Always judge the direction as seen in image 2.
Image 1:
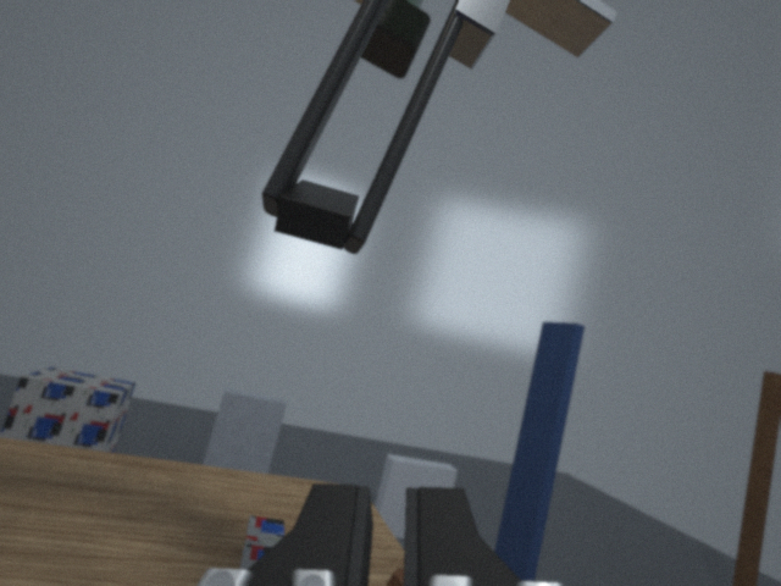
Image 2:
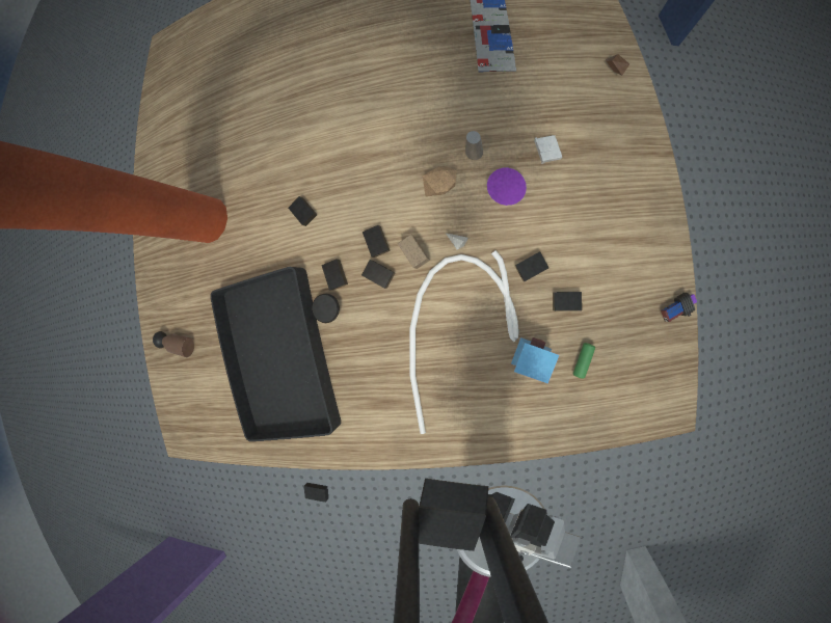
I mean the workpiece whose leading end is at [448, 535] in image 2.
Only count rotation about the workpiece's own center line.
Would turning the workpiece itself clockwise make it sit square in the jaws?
No
